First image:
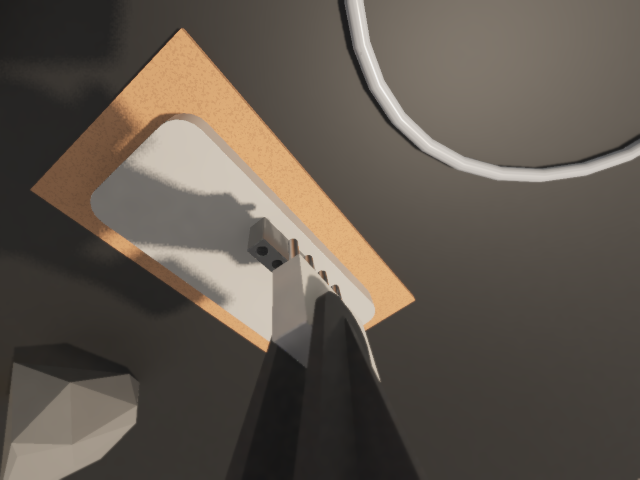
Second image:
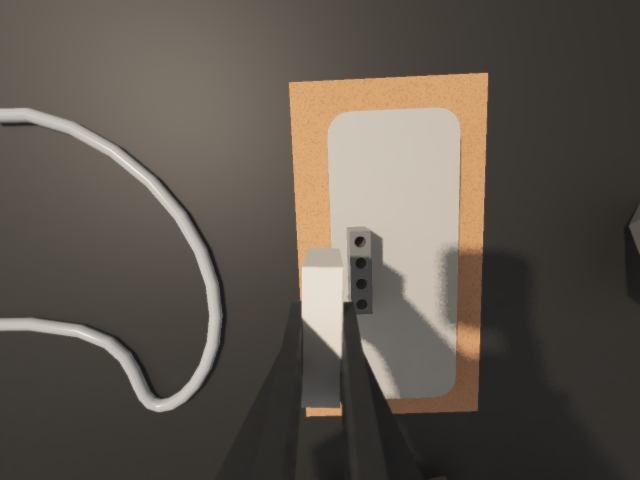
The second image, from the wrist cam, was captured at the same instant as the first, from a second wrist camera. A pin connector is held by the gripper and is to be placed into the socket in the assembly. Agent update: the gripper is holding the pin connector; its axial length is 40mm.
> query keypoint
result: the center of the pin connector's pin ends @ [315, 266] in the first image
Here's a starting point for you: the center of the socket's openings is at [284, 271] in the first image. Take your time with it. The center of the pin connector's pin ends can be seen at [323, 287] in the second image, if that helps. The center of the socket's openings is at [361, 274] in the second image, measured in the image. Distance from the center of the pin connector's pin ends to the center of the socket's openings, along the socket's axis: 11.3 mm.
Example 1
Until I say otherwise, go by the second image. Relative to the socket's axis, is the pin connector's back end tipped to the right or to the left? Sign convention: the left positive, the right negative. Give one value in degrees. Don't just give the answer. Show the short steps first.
Leading end at [323, 287]
30 mm back along its center line: [322, 322]
If it were straight, that would be at [323, 322]
The difference has a component of 0.8 px to the left
At about 3.98 px/mm, that's 0.8 / 3.98 = 0.2 mm
Its back end leans asin(0.2 / 30) = 0° that way
=> 0
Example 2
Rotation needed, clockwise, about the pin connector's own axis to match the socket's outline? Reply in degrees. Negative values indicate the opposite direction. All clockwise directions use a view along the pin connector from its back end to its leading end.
-3
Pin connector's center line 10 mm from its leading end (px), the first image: [318, 285]
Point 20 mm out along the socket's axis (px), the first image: [285, 309]
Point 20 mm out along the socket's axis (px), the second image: [368, 290]
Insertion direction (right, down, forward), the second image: [0.01, -0.15, 0.99]
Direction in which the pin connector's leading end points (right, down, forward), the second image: [0.02, -0.15, 0.99]
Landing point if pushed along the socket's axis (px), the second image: [323, 279]
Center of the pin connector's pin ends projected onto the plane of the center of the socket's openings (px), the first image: [312, 247]
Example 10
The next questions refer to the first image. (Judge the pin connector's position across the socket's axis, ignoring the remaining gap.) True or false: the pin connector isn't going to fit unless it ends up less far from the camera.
False
